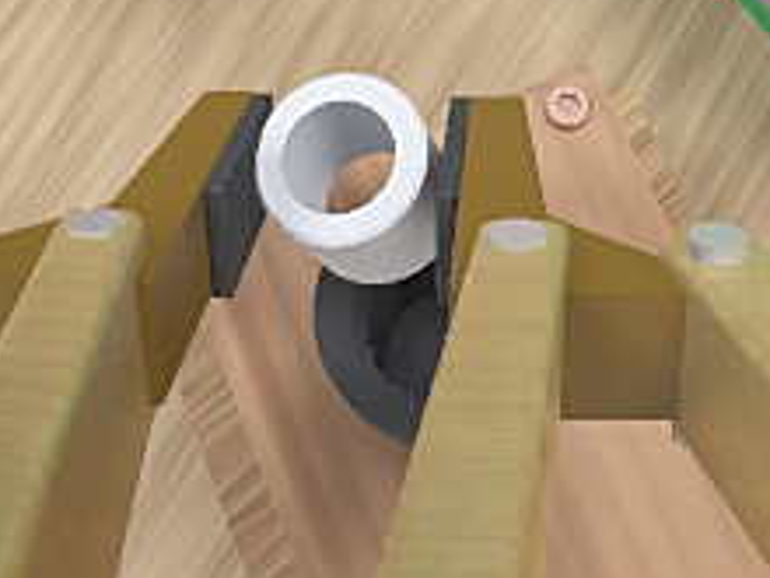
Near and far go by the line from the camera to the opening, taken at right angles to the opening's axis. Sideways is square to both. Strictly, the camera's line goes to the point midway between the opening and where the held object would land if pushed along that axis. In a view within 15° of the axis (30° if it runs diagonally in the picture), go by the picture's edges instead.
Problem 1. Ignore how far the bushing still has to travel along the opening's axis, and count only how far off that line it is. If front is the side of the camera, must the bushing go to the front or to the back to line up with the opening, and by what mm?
To the front, 11 mm.
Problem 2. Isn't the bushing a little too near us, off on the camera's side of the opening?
No
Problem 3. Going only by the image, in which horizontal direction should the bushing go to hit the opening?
Rightward
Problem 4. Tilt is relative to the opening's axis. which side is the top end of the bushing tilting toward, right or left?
left
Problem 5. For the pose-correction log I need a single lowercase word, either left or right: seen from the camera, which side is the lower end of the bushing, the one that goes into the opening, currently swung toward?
right
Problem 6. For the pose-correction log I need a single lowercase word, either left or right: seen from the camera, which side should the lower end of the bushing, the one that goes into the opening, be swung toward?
left
